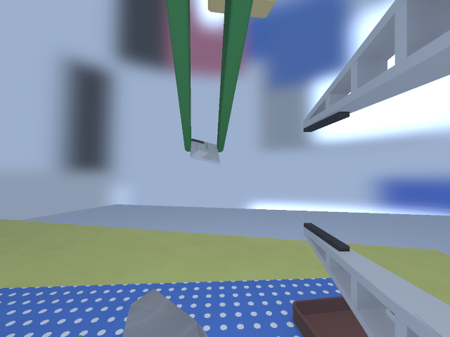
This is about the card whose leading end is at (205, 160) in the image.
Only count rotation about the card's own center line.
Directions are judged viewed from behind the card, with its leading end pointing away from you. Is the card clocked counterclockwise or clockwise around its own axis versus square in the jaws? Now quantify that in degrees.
counterclockwise, 14°
